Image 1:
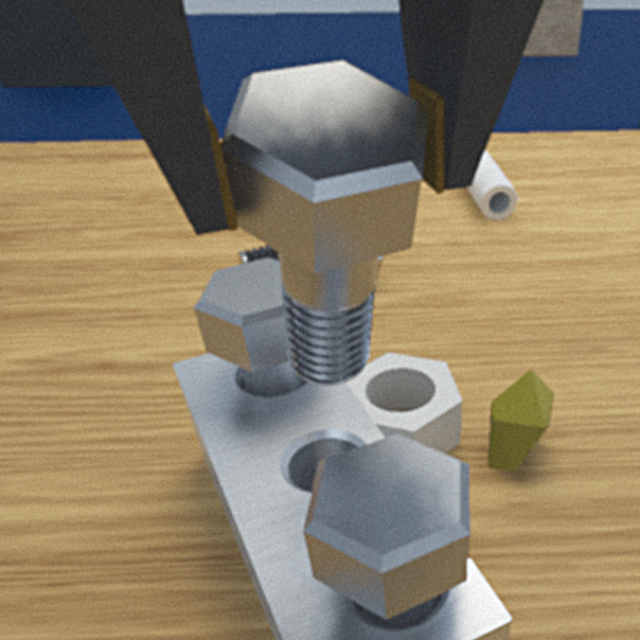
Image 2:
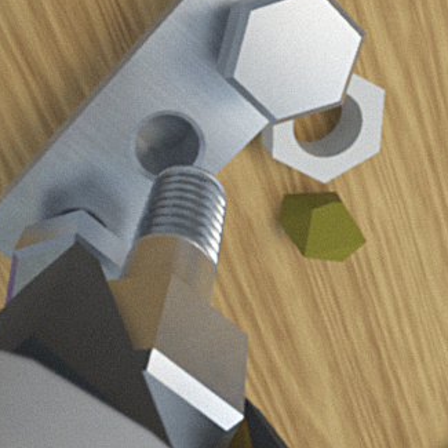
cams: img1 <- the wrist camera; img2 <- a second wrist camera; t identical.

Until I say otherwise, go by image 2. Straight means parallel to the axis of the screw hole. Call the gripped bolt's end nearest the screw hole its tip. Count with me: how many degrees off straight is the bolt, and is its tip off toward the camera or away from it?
11.2 degrees, toward the camera.
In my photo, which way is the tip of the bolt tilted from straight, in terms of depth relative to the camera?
Toward the camera
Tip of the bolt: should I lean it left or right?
Left.
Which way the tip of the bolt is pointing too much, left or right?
It points too much to the right.
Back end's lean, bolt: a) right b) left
b
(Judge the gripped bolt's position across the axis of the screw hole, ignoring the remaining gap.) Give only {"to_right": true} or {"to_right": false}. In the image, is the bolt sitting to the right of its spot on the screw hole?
{"to_right": true}
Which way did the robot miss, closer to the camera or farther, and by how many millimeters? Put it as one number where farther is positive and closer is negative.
+3.4 mm
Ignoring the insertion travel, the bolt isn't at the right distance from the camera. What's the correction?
Bring it closer to the camera.
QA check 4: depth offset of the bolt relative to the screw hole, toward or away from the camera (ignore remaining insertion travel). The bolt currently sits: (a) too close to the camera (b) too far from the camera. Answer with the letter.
b
